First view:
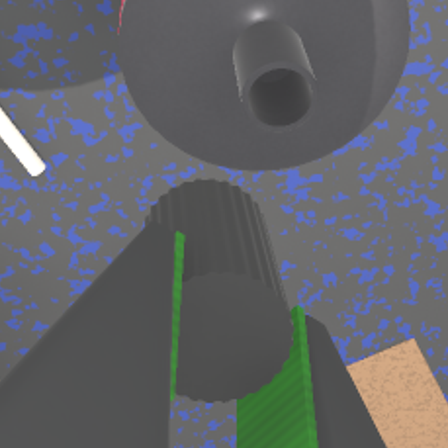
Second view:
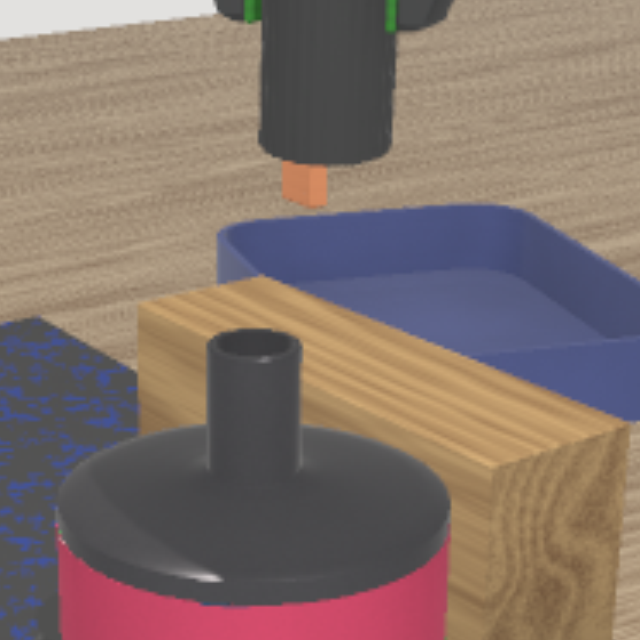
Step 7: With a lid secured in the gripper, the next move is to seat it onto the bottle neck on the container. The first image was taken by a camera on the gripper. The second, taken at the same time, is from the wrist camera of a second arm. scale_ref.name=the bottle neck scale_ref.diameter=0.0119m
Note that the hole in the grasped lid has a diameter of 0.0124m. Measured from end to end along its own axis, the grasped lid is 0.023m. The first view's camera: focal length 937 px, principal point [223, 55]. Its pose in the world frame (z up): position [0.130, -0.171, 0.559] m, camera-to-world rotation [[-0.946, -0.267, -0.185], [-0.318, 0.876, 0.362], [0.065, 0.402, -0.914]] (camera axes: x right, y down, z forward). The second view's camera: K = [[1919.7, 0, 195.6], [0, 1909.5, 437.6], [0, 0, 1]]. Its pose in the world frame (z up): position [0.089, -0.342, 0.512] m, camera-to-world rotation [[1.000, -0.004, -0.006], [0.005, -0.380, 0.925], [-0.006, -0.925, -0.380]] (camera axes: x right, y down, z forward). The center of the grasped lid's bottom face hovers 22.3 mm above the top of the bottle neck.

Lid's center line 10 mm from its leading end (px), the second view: [328, 66]
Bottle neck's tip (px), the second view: [254, 343]
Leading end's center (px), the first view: [204, 235]

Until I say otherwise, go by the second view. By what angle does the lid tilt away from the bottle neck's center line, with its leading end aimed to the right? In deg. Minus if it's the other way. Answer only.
-1.1

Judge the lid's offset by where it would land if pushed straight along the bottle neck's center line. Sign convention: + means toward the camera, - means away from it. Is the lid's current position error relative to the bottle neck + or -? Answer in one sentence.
The error is -.

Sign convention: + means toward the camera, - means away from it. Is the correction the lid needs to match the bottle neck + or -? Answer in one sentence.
The correction is +.
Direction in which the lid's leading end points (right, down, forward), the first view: [-0.09, -0.30, 0.95]
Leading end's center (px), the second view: [324, 143]
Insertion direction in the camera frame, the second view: [0.01, 0.92, 0.38]
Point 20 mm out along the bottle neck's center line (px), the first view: [298, 164]
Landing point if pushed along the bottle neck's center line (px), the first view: [197, 152]
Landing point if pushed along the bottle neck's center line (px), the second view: [321, 310]
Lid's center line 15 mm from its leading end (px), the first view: [213, 297]
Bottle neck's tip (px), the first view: [280, 97]
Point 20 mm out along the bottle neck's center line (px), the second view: [255, 187]

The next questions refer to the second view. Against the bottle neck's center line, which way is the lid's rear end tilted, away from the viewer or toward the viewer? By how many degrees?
6.2° toward

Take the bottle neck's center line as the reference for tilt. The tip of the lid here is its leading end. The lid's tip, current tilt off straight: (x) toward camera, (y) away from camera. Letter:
y
